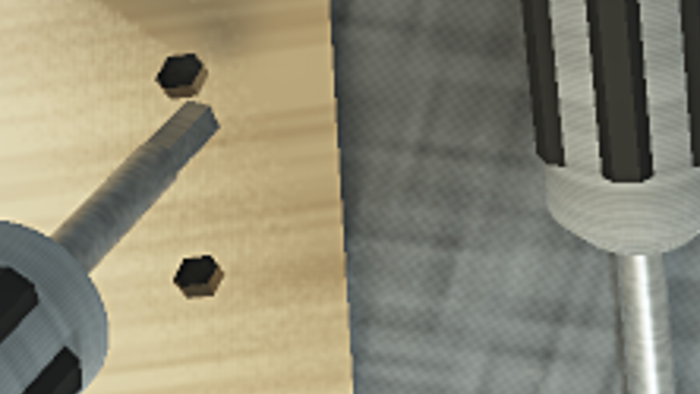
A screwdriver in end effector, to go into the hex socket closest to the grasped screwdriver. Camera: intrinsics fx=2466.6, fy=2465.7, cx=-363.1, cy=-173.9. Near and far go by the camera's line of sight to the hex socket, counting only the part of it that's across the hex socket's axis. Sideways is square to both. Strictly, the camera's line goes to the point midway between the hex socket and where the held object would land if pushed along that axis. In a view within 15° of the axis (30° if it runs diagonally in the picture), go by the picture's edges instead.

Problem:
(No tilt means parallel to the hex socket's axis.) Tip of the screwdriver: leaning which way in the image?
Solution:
Right

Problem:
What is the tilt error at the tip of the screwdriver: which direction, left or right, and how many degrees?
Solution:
Right, 32°

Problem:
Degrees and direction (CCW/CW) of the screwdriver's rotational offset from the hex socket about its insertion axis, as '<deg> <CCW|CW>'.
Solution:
8 CW
